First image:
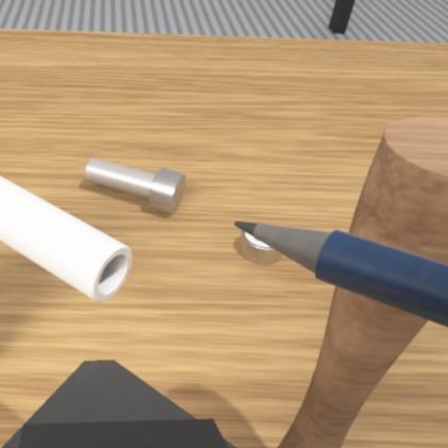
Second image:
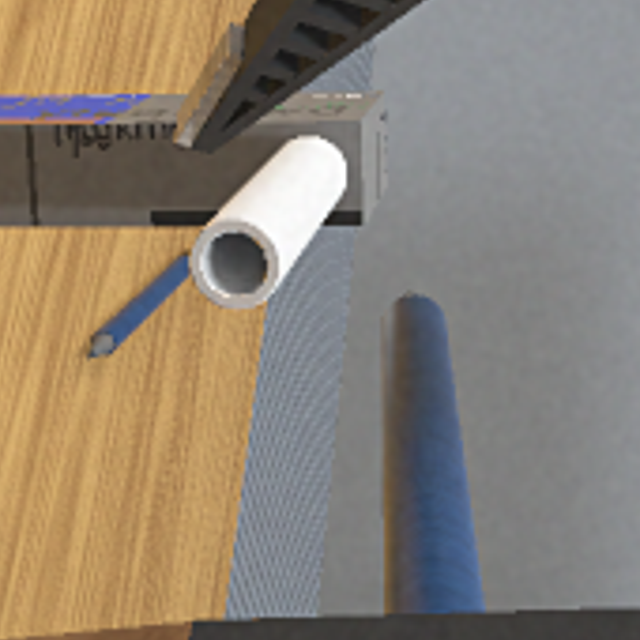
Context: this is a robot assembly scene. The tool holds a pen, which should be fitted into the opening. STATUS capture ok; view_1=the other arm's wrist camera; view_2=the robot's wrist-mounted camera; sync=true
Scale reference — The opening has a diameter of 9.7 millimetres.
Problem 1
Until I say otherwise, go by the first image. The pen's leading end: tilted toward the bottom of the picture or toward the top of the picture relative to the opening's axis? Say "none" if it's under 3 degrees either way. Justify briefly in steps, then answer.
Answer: Leading end at (235, 223)
20 mm back along its center line: (355, 264)
If it were straight, that would be at (351, 277)
The difference has a component of 12.8 px toward the top of the picture
At about 6.84 px/mm, that's 12.8 / 6.84 = 1.9 mm
Its tail end leans asin(1.9 / 20) = 5° that way, so its leading end points toward the bottom of the picture
So: Down
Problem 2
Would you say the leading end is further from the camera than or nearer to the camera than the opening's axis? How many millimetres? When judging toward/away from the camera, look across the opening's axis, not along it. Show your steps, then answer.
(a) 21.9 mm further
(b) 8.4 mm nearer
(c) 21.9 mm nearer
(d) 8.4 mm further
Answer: The first image: leading end at (235, 223), opening at (113, 274)
The second image: leading end at (411, 292), opening at (234, 264)
Let g be the gap along the axis, d the offset away from the first image's camera, and s the offset downward in the first image
s ≈ -19.6 mm
In the first image it looks 13.2 mm out along the axis: 0.89 g + 0.46 d + 0.04 s = 13.2
In the second image it looks -11.8 mm out along the axis: 0.31 g + 0.95 d - 0.03 s = -11.8
Solving: g = 27.0 mm, d = -21.9 mm
So: c
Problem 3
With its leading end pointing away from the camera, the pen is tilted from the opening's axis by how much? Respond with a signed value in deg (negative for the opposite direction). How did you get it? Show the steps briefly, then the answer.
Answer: Leading end at (235, 223)
20 mm back along its center line: (355, 264)
If it were straight, that would be at (351, 277)
The difference has a component of 2.1 px nearer to the camera
At about 1.26 px/mm, that's 2.1 / 1.26 = 1.7 mm
Its tail end leans asin(1.7 / 20) = 5° that way, so its leading end points further from the camera
So: +5
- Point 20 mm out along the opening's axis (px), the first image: (187, 318)
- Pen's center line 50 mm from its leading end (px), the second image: (420, 416)
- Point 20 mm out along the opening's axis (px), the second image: (205, 299)
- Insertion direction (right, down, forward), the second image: [0.12, -0.18, 0.98]
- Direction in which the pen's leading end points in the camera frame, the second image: [0.00, -0.18, 0.98]
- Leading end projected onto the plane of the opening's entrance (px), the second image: (430, 245)
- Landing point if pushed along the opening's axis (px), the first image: (112, 165)
